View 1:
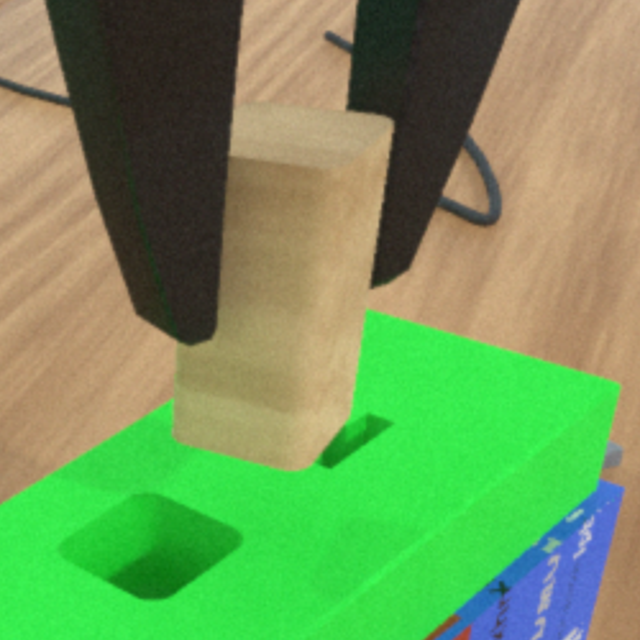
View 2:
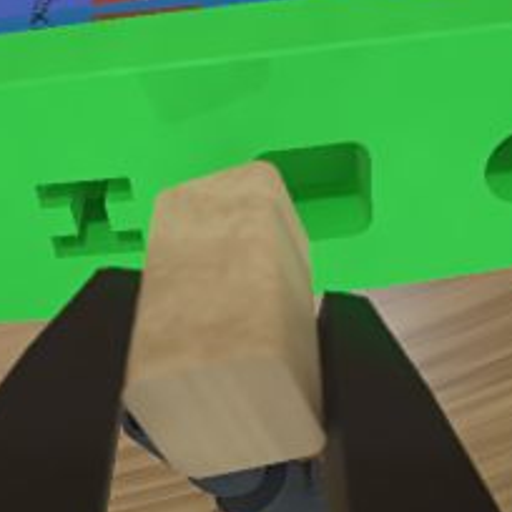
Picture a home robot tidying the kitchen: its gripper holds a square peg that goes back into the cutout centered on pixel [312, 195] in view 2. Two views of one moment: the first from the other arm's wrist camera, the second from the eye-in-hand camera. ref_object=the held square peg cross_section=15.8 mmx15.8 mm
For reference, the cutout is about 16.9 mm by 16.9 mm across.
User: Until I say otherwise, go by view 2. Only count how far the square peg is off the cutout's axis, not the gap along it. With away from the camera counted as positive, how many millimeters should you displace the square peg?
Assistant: 7.1 mm
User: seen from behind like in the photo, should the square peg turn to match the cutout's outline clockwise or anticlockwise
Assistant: clockwise
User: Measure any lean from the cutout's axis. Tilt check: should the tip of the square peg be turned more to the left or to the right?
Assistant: left
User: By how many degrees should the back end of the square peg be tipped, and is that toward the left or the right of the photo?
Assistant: 2.7°, toward the right.
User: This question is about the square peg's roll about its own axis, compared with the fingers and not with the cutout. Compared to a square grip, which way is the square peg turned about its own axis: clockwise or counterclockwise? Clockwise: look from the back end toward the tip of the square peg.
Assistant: Counterclockwise
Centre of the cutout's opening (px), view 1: (149, 543)
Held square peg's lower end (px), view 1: (261, 423)
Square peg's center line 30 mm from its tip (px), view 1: (288, 144)
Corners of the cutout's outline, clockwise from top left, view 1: (46, 550), (144, 486), (254, 536), (155, 608)
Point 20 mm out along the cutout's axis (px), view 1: (144, 390)
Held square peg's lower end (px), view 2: (233, 225)
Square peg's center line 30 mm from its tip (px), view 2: (226, 413)
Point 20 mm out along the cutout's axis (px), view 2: (330, 292)
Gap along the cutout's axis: 13.3 mm
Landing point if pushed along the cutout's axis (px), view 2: (230, 164)
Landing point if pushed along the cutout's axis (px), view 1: (258, 522)
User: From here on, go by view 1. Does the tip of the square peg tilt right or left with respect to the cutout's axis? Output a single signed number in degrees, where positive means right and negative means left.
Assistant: -3.2
